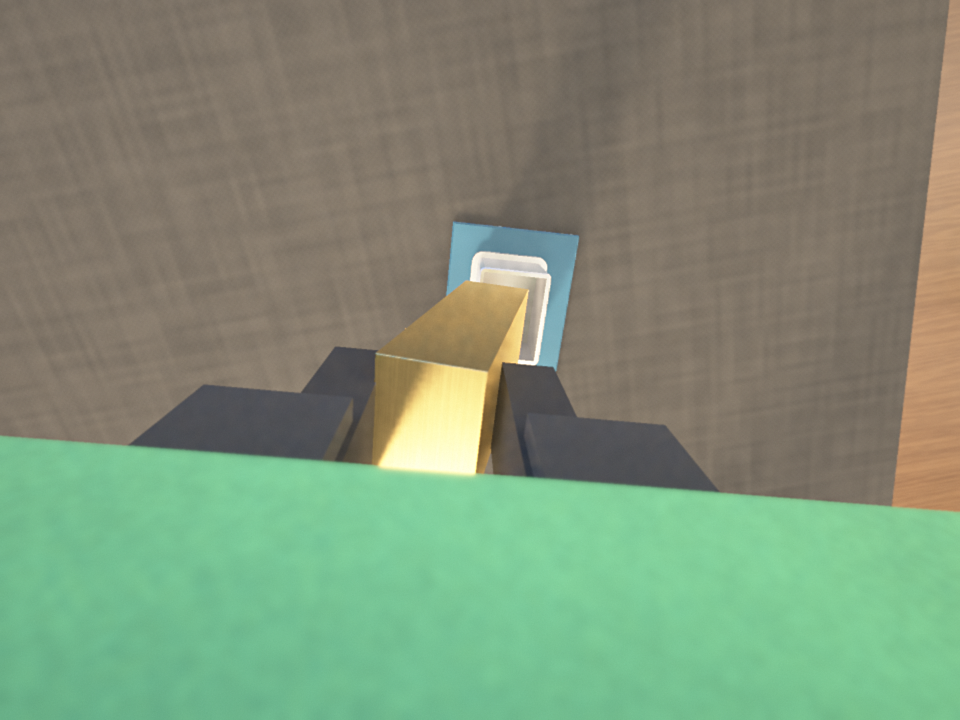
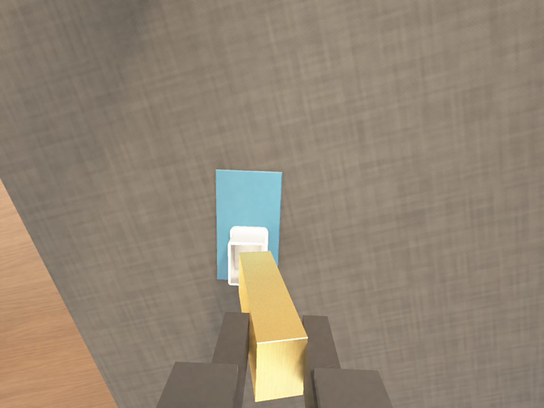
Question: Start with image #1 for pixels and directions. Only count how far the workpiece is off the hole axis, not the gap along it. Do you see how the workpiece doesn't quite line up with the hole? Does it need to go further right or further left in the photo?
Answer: It needs to go further right.
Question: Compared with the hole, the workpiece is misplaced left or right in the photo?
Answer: Left
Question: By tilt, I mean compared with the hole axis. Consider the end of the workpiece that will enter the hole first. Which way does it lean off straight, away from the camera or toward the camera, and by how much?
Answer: Away from the camera, 4.4°
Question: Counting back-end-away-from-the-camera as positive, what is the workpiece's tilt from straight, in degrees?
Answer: -4.4 degrees
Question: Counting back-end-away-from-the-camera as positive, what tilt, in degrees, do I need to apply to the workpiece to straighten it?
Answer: 4.4 degrees
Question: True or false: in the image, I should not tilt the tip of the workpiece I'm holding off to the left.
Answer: False
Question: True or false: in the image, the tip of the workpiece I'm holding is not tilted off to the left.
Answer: True
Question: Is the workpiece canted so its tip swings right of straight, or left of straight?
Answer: Right
